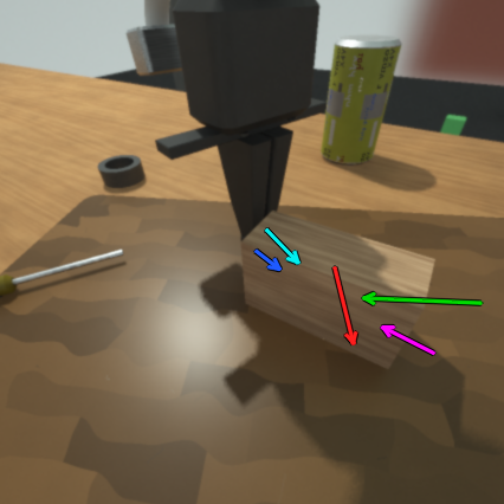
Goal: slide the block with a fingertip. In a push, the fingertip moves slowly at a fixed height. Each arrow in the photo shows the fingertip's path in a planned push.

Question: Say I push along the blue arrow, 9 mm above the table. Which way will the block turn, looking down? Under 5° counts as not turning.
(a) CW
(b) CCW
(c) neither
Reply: c
